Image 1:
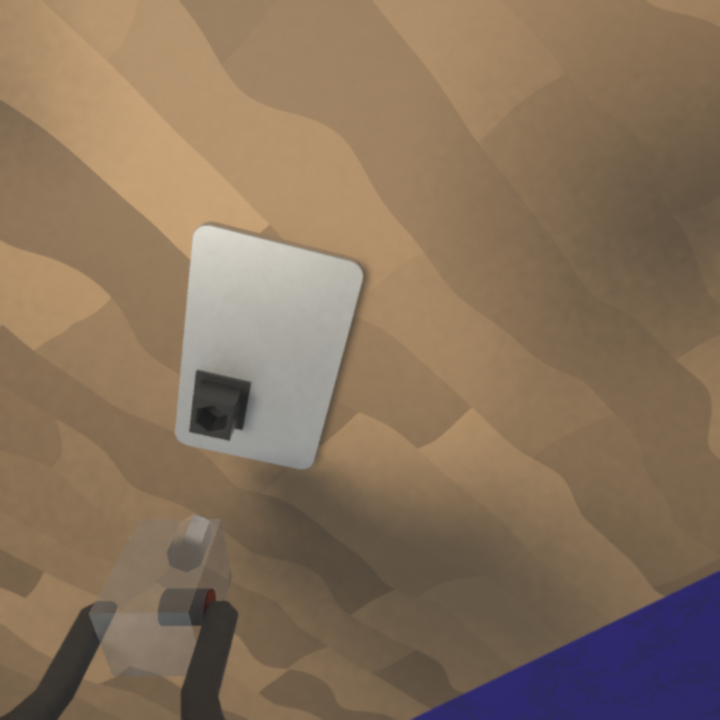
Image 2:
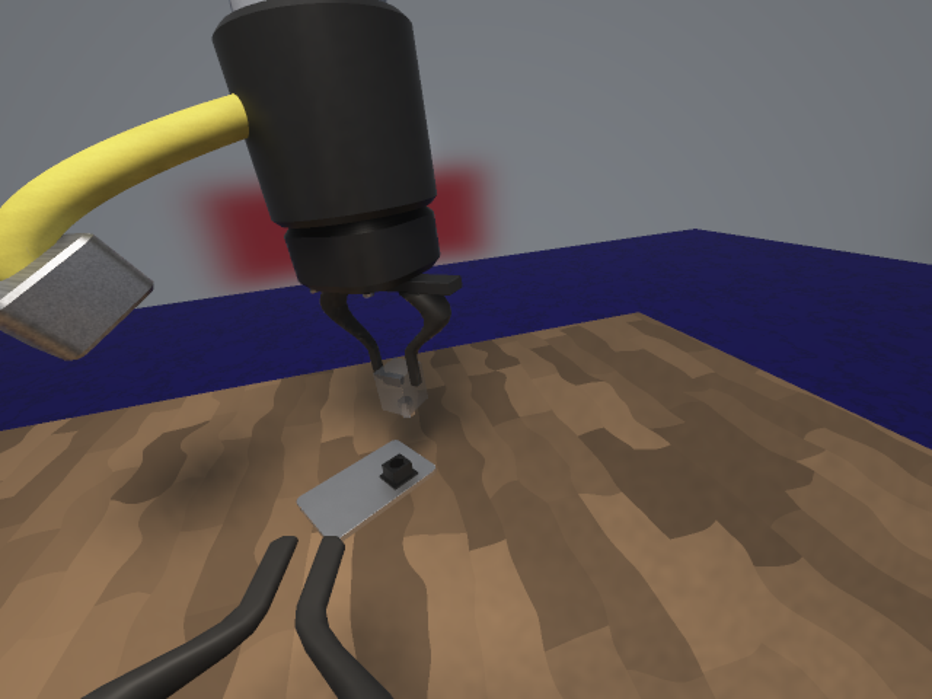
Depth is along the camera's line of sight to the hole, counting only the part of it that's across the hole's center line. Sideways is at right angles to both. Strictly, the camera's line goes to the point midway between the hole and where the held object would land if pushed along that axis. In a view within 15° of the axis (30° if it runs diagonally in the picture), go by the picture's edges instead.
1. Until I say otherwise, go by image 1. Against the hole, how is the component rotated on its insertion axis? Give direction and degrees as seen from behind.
Anticlockwise 15°
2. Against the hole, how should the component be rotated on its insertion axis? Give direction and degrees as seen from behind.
Clockwise 15°
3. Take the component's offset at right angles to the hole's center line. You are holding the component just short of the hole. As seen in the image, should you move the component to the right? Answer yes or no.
No
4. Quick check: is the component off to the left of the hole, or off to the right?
It's off to the right.
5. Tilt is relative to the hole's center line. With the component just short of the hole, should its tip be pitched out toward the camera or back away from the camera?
Out toward the camera
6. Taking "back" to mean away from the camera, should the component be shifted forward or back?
forward
